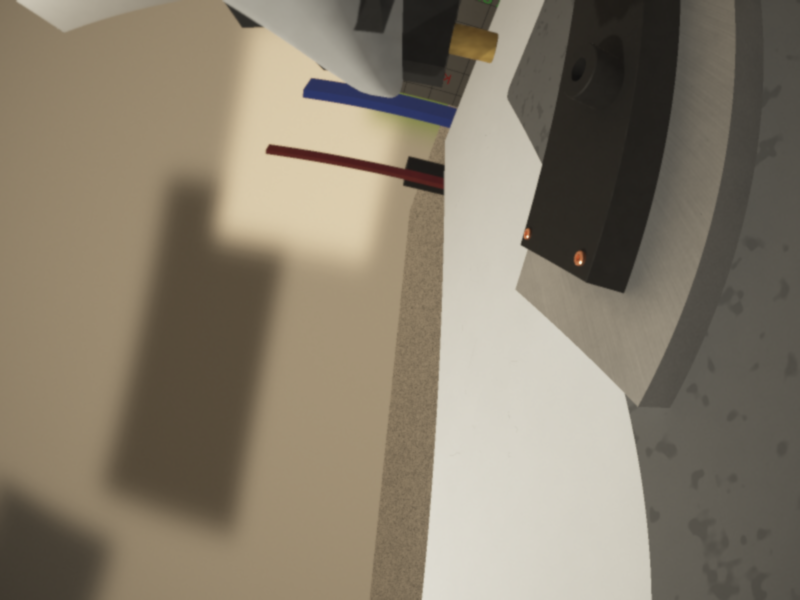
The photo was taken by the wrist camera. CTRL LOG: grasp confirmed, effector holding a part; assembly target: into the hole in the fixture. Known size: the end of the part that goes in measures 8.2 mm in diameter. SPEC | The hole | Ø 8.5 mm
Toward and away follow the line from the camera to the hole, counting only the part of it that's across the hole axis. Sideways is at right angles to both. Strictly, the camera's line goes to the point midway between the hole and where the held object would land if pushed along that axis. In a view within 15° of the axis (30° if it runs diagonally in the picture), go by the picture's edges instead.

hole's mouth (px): (578, 69)
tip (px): (494, 48)
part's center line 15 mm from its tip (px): (433, 34)
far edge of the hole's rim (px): (573, 67)
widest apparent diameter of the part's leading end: 30 px
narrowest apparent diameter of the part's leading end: 3 px
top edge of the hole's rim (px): (583, 57)
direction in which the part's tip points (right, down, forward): [0.98, 0.21, -0.01]
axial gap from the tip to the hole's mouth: 30 mm
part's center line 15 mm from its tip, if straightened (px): (434, 30)
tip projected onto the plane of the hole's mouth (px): (598, 92)

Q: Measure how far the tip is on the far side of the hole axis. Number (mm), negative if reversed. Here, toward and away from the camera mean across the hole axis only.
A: -17

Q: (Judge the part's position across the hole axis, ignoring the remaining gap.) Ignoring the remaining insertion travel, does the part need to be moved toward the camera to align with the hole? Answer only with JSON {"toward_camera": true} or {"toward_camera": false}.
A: {"toward_camera": false}

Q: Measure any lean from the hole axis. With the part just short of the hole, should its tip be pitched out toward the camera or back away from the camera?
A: Back away from the camera

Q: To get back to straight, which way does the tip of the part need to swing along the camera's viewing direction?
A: Away from the camera

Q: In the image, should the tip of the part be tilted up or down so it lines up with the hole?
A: down
